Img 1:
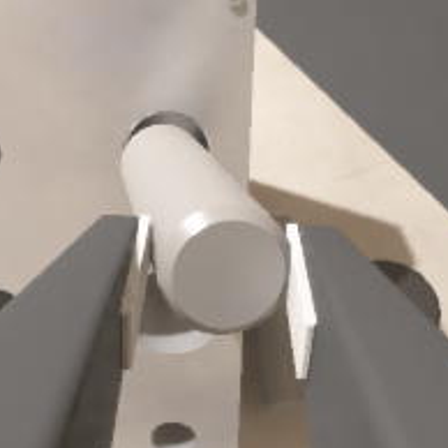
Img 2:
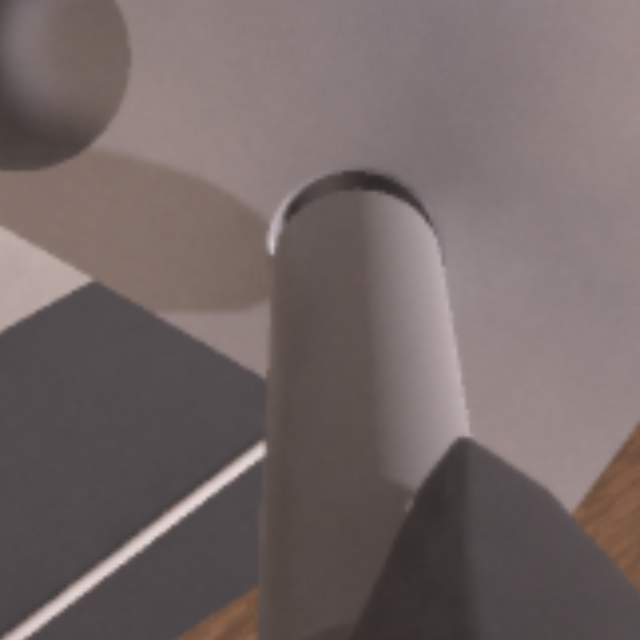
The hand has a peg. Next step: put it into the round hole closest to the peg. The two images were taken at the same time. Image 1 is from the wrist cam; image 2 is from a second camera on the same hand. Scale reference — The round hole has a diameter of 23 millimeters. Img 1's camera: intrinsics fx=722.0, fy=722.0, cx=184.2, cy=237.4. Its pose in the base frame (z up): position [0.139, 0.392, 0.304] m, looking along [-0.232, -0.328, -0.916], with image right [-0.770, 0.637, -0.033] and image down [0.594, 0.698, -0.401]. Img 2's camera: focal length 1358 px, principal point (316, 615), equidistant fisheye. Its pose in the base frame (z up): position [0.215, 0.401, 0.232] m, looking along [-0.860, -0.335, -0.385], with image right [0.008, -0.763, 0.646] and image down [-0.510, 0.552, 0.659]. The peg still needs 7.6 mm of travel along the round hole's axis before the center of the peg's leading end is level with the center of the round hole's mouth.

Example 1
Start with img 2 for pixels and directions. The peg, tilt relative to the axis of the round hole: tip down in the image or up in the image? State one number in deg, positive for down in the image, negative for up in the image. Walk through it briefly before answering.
Tip at (356, 257)
50 mm back along its center line: (369, 486)
If it were straight, that would be at (328, 359)
The difference has a component of 132.9 px down in the image
At about 9.37 px/mm, that's 132.9 / 9.37 = 14.2 mm
Its rear end leans asin(14.2 / 50) = 16° that way, so its tip points up in the image
Final answer: -16
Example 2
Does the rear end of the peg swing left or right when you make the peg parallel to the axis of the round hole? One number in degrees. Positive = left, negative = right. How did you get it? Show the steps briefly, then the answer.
Tip at (356, 257)
50 mm back along its center line: (369, 486)
If it were straight, that would be at (328, 359)
The difference has a component of 40.7 px right
At about 9.91 px/mm, that's 40.7 / 9.91 = 4.1 mm
Its rear end leans asin(4.1 / 50) = 5° that way, so its tip points left
Final answer: 5
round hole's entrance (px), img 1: (167, 153)
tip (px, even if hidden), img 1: (161, 164)
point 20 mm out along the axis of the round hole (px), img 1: (162, 185)
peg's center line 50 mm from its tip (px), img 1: (193, 216)
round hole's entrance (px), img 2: (354, 252)
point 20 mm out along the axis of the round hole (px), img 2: (346, 284)
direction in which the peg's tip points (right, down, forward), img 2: [0.00, -0.68, 0.73]
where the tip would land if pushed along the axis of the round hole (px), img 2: (359, 247)
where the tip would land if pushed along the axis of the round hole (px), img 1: (163, 153)
